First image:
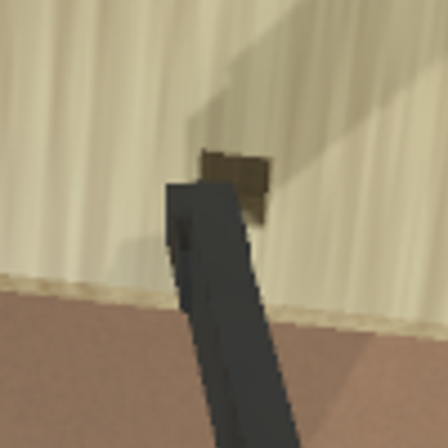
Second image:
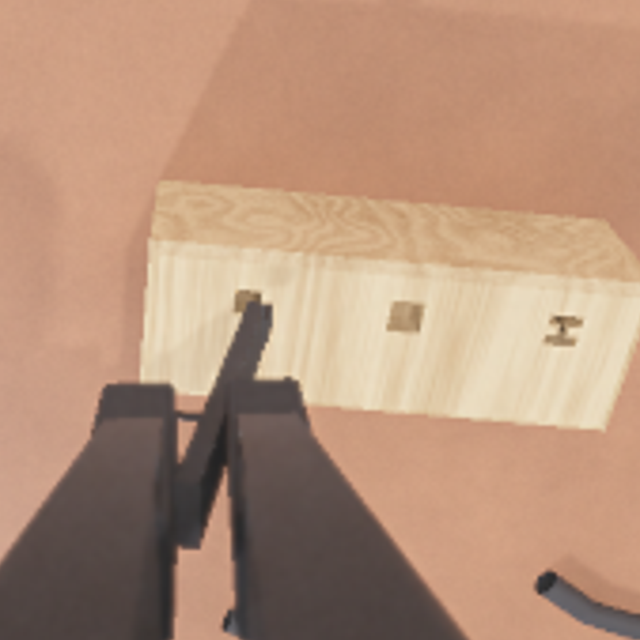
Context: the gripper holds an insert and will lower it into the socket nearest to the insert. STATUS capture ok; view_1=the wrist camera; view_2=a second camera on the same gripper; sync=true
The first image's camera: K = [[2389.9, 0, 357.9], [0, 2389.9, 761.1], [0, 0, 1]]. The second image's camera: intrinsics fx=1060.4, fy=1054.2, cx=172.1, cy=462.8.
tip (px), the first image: (199, 211)
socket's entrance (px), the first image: (232, 190)
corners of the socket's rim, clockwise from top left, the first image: (200, 151), (271, 160), (263, 228), (194, 220)
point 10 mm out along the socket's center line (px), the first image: (229, 239)
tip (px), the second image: (260, 314)
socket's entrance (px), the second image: (247, 303)
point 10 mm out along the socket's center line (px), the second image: (249, 328)
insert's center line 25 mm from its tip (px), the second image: (242, 362)
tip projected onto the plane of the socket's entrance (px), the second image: (259, 303)
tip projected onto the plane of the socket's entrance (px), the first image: (201, 189)
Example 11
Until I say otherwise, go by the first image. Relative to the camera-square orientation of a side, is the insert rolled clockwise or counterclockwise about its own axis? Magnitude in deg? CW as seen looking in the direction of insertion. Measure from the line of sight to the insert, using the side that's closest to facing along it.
12 degrees clockwise
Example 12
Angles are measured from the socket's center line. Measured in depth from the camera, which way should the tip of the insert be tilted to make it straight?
Away from the camera
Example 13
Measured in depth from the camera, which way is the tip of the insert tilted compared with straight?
Toward the camera
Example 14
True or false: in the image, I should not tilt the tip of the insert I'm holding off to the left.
True
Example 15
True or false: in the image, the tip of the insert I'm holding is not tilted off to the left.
False
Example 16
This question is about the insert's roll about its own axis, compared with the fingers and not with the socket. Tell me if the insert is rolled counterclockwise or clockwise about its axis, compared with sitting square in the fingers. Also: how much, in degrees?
2 degrees clockwise
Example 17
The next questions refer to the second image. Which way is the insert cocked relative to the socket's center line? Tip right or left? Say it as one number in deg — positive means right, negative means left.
8
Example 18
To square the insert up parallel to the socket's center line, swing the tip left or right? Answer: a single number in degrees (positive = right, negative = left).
-8
